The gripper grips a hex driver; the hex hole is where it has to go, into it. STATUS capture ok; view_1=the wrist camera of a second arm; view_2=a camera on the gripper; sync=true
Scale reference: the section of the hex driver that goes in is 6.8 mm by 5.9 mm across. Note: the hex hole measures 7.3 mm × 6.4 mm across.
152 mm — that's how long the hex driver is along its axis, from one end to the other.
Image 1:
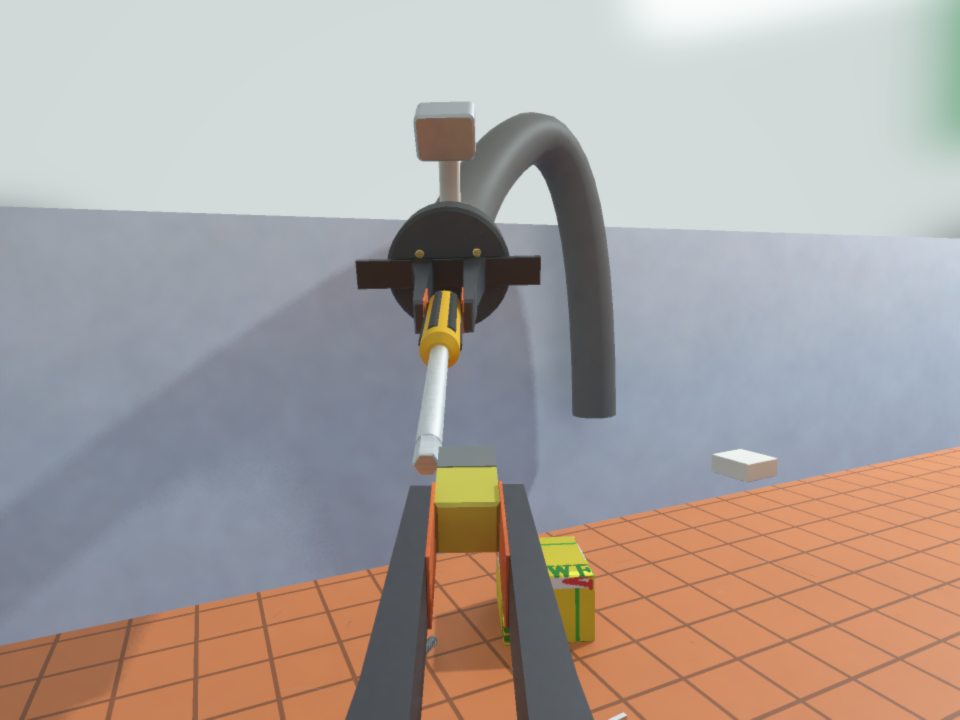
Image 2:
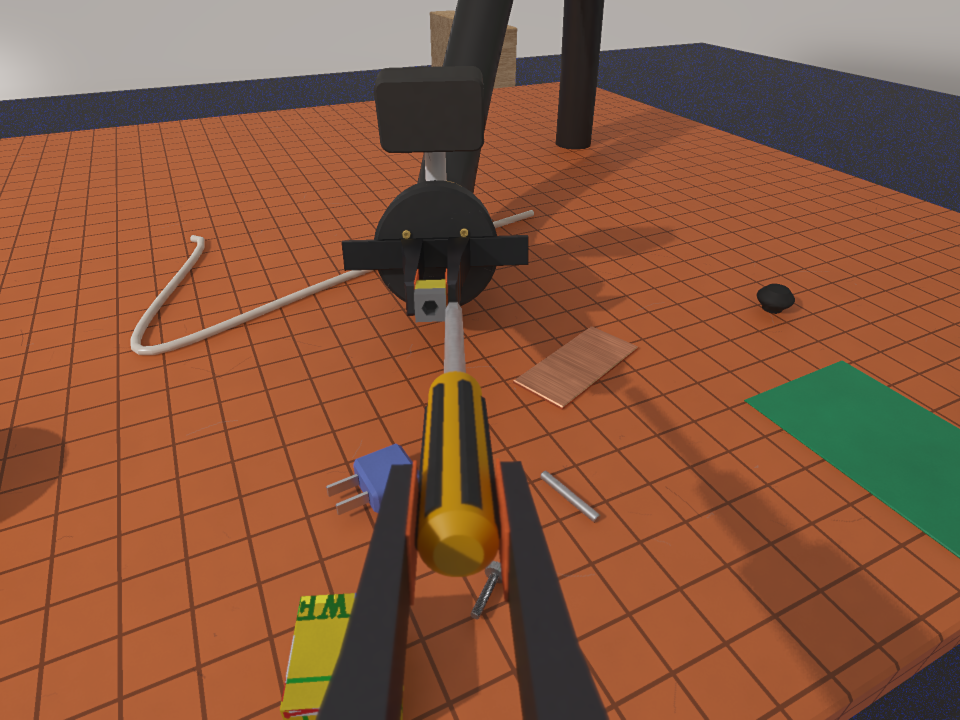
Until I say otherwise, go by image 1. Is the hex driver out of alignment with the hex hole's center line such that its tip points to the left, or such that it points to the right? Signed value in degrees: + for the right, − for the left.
0
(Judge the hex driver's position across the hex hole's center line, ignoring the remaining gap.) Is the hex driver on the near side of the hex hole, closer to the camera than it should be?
No
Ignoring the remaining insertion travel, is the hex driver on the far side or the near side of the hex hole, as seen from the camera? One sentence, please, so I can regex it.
It is on the far side.
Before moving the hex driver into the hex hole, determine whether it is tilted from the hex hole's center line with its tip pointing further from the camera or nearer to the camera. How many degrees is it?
0°
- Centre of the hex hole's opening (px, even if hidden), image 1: (466, 468)
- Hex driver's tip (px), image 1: (426, 465)
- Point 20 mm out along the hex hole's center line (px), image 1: (466, 430)
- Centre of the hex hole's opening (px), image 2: (430, 308)
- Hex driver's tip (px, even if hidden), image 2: (453, 308)
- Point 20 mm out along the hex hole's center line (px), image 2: (428, 323)
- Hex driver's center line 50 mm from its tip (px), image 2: (454, 352)
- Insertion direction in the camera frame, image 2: [-0.05, -0.37, 0.93]
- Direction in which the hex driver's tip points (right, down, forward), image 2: [-0.05, -0.37, 0.93]
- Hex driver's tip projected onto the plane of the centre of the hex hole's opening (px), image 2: (453, 307)
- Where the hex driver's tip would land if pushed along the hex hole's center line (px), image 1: (425, 469)
